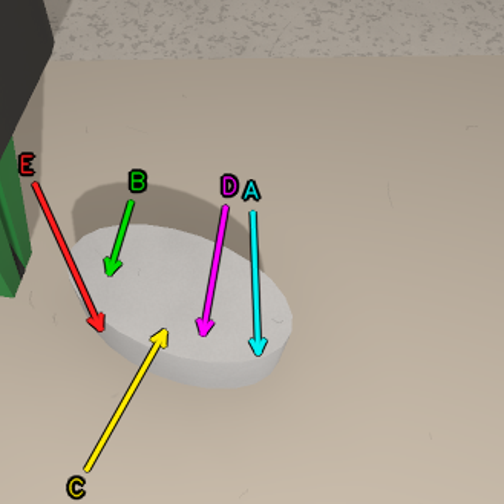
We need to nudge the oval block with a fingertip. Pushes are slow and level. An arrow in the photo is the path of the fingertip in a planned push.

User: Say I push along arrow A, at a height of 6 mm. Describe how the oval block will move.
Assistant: It slides, and turns clockwise by about 35° (seen from above).
